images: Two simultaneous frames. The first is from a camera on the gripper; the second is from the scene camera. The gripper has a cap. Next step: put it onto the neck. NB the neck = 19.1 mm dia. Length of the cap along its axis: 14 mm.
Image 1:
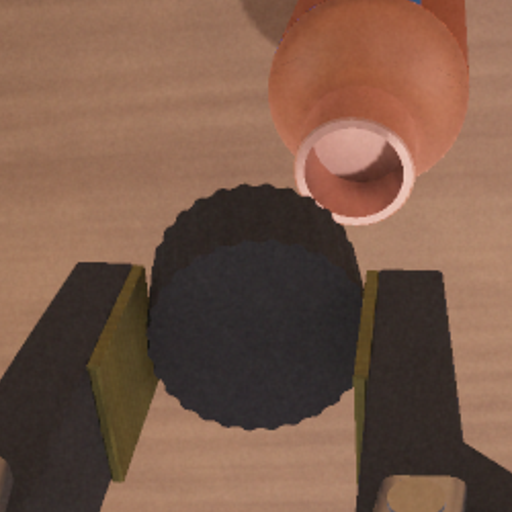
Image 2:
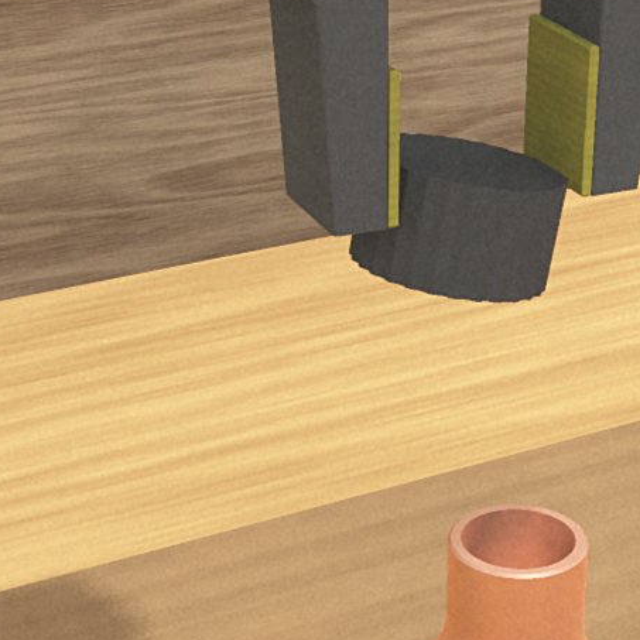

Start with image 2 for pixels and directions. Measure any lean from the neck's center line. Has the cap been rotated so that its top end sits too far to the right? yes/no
yes
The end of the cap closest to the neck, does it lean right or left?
It leans left.
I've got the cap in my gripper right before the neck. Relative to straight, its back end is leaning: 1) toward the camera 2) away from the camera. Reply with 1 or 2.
2
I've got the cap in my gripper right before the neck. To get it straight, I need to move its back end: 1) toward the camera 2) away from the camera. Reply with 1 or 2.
1
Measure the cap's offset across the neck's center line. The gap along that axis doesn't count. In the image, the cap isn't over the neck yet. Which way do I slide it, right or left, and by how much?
Right, 10.5 mm
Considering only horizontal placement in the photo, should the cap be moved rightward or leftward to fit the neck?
It should be moved rightward.
